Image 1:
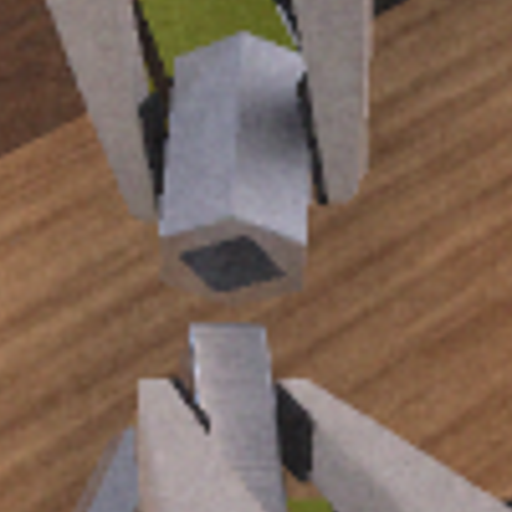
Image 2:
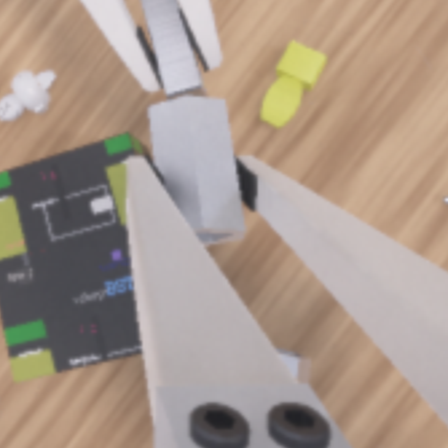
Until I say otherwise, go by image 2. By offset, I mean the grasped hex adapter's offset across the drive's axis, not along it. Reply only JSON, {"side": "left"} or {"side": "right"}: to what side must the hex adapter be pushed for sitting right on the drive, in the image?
{"side": "right"}
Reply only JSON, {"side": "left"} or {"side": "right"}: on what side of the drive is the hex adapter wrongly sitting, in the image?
{"side": "left"}
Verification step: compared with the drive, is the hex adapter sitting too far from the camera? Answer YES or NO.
NO
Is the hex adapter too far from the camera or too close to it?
Too close to the camera, by 8.1 mm.
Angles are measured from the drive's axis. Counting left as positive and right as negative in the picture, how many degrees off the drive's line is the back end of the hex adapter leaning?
8°
